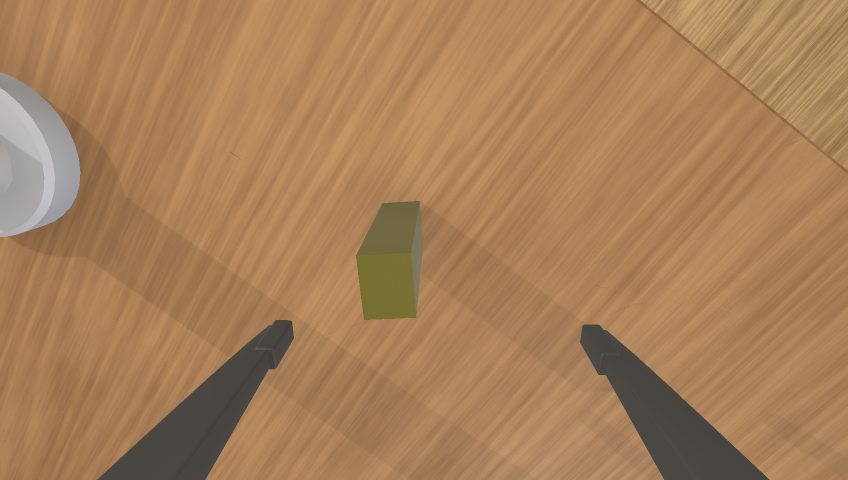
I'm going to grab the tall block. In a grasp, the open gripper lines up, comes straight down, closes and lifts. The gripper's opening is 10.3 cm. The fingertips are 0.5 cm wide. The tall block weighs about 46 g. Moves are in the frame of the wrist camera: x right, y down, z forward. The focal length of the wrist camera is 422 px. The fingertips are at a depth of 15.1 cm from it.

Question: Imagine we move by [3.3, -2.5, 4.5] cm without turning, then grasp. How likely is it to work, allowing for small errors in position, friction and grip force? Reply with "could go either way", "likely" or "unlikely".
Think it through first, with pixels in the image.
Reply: Open fingertips: [393, 254] and [615, 257]
Their height above the table: 5.1 cm
Way in: a finger hits the tall block at [382, 276].
Answer: unlikely

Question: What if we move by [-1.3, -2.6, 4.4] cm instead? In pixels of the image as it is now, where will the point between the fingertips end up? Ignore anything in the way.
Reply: [405, 255]

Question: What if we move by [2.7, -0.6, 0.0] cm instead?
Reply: [511, 313]
